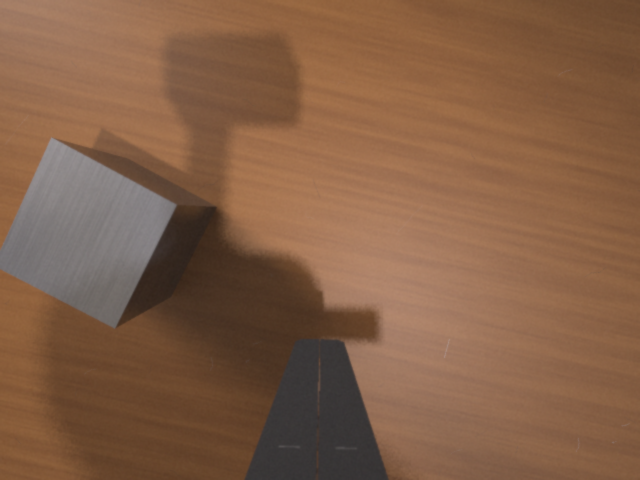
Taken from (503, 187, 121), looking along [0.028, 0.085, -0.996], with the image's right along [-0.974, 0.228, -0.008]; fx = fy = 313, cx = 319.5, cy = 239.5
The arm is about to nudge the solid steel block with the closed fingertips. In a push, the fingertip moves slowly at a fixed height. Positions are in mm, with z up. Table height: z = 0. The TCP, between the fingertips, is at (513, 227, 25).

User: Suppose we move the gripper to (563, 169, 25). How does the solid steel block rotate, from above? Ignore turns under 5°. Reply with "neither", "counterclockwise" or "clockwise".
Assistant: counterclockwise

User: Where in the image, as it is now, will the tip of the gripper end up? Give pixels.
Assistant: (117, 200)

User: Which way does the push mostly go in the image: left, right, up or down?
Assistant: left

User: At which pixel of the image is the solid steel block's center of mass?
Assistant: (122, 231)

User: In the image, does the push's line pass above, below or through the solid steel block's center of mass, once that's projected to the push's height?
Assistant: Above it
